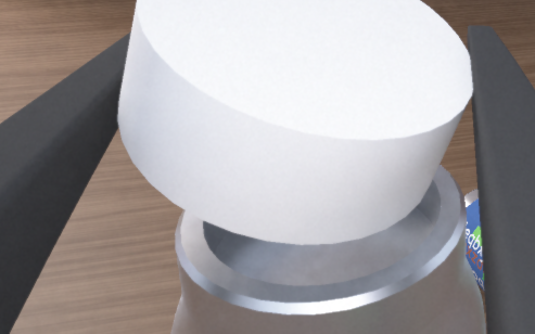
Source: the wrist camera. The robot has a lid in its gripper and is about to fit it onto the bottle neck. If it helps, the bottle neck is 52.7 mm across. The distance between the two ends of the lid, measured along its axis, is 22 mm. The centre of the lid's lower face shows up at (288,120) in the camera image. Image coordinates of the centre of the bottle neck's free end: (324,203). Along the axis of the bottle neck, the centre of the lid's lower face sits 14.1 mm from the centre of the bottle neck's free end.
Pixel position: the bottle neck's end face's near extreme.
(335,300)
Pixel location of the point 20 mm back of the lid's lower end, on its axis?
(316,32)
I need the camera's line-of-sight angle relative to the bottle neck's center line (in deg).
56°
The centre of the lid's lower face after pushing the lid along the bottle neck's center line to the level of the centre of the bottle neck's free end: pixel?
(293,185)
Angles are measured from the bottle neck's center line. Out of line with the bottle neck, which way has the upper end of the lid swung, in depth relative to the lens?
Toward the lens
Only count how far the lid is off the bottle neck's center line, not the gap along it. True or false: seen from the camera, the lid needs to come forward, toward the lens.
True
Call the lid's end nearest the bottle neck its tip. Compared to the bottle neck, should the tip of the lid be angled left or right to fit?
Right.
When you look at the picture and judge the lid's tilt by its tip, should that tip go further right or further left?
The tip should go further right.
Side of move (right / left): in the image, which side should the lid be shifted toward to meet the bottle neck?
Right
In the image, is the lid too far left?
Yes
